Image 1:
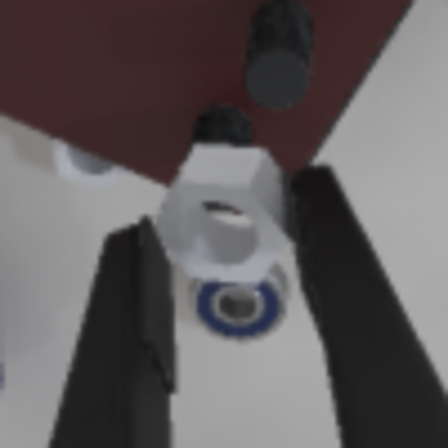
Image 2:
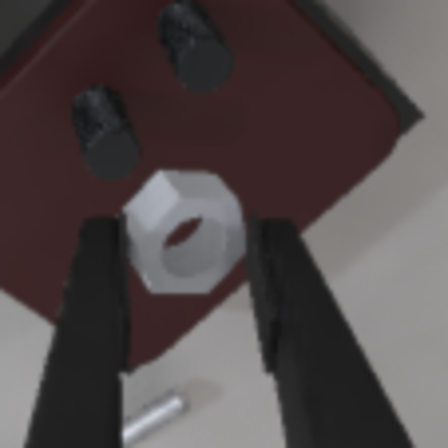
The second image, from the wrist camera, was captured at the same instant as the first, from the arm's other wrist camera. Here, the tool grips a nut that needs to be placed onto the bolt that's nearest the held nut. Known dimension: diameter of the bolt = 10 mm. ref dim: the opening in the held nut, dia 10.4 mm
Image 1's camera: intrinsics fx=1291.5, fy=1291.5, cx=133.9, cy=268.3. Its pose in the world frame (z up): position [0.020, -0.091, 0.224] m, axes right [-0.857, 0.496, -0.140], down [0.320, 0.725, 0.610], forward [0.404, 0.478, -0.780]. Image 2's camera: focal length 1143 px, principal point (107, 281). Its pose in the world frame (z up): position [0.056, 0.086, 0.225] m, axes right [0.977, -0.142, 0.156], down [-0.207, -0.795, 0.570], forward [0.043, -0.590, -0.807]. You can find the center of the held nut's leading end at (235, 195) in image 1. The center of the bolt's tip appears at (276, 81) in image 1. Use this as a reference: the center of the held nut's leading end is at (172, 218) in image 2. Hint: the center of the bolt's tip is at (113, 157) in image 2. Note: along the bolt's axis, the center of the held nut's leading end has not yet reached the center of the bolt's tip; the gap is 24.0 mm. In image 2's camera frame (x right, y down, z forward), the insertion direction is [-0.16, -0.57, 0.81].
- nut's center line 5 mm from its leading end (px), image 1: (225, 217)
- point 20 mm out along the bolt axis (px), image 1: (268, 156)
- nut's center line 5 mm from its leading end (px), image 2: (184, 235)
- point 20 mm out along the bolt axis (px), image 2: (134, 219)
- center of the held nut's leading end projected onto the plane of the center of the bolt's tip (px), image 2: (143, 142)
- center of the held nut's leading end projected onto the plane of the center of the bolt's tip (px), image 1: (248, 103)

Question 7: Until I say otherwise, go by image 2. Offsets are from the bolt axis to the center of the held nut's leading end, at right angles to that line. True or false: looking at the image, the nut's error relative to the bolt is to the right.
True

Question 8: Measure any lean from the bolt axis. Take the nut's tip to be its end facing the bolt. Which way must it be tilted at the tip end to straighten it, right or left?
right

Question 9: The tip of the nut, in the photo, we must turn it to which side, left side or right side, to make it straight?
right

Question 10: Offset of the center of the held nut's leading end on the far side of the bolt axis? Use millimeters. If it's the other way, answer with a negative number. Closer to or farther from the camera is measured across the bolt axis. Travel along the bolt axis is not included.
-0.6

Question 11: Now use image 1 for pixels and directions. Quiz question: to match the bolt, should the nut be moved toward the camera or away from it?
Toward it

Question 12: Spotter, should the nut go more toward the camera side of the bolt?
Yes
